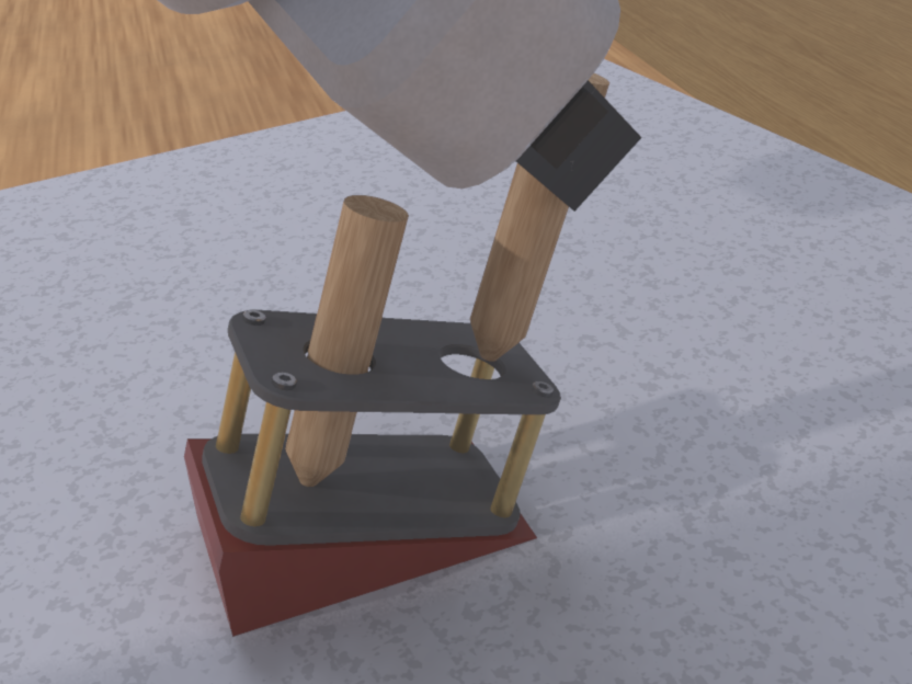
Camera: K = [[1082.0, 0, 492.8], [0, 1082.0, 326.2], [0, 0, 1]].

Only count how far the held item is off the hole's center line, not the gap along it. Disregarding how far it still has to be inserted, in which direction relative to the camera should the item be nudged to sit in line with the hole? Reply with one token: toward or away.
toward
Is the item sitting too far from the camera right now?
Yes
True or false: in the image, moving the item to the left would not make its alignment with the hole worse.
True
